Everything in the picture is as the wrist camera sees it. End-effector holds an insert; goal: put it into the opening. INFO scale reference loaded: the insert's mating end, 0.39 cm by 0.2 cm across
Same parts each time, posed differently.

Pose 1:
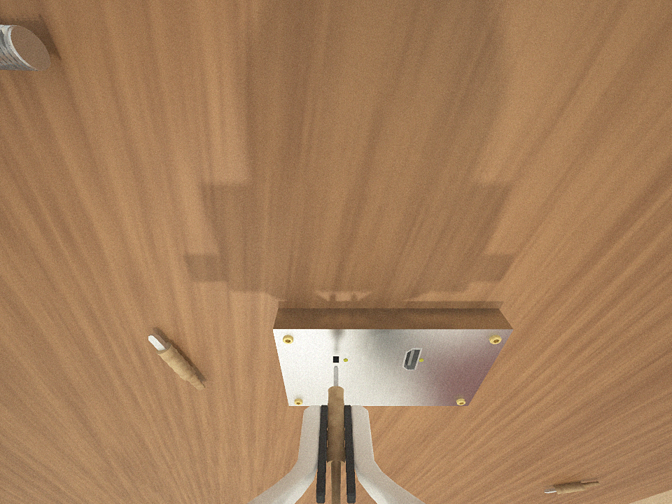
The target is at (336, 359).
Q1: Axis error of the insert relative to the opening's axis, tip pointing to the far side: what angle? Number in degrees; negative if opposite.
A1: 0
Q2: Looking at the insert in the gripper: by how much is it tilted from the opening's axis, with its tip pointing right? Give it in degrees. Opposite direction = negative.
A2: 0
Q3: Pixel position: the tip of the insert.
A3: (336, 366)

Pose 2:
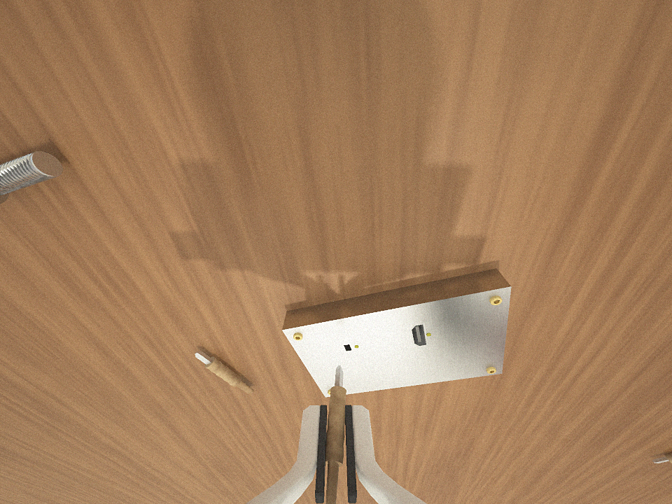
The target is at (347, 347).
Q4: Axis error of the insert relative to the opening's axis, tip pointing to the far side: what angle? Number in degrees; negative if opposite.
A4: -1
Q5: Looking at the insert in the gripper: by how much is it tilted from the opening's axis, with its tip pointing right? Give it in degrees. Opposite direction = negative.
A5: 3
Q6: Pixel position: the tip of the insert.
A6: (340, 366)

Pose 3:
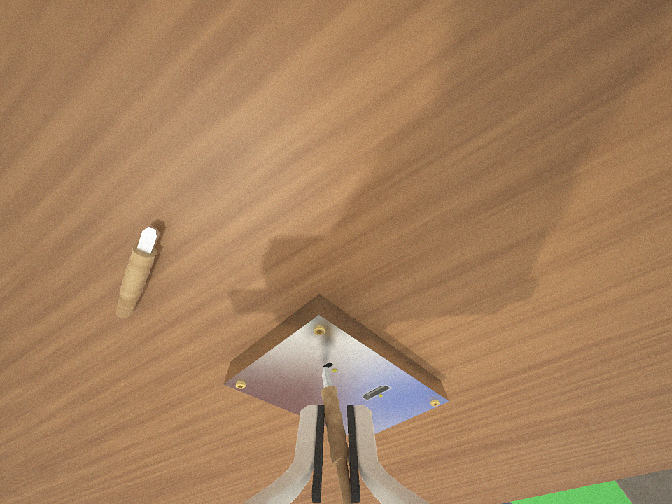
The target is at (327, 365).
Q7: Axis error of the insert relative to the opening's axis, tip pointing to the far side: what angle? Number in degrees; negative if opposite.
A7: 1
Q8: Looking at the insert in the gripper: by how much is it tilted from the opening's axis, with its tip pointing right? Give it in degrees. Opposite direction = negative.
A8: -8
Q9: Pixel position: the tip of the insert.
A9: (324, 368)

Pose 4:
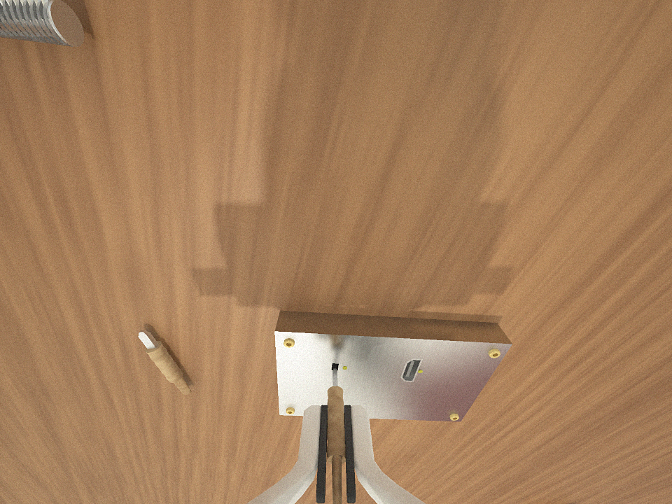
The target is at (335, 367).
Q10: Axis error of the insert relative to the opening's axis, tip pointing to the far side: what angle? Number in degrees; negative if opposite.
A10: 5
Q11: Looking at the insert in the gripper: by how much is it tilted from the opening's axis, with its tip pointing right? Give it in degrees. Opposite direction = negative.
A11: -1
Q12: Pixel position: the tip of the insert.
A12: (334, 370)

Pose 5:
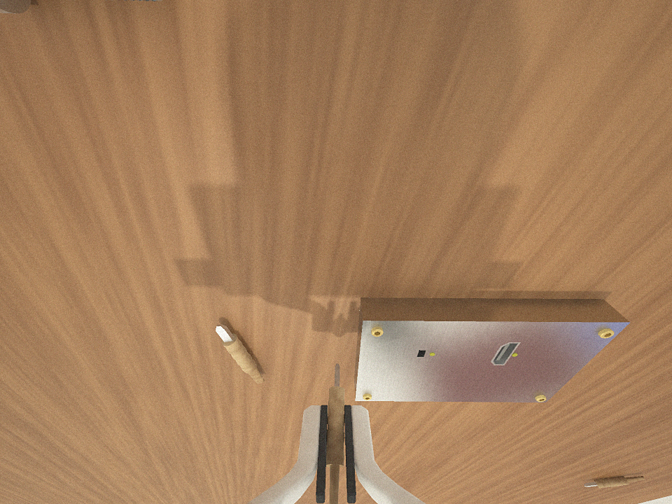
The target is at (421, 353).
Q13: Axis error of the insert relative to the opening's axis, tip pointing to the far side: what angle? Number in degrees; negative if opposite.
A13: -5
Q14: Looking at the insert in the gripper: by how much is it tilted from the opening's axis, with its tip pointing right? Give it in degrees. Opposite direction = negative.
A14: 2
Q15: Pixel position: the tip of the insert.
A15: (337, 364)
